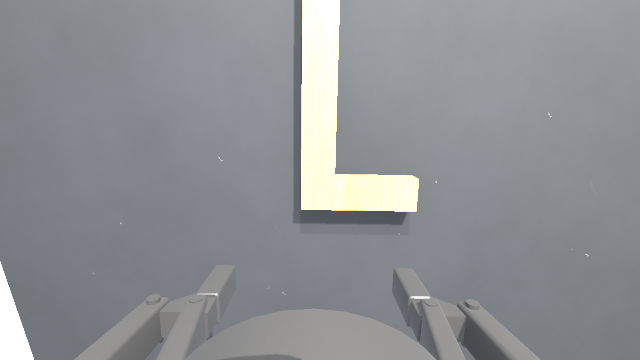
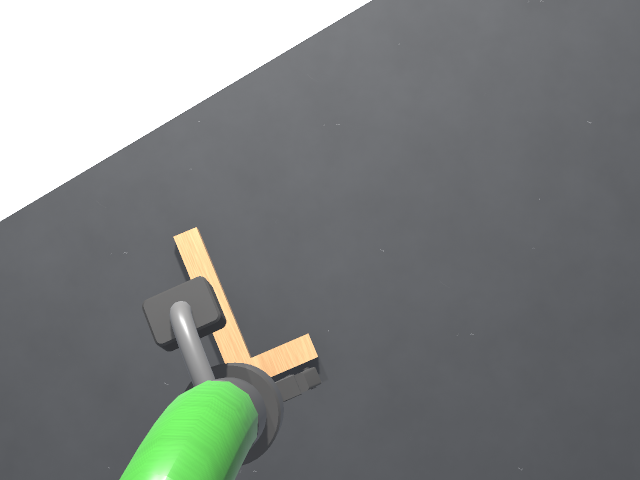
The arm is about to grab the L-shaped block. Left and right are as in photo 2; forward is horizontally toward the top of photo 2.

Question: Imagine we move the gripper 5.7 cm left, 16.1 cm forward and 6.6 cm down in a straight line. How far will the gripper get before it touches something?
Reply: All the way
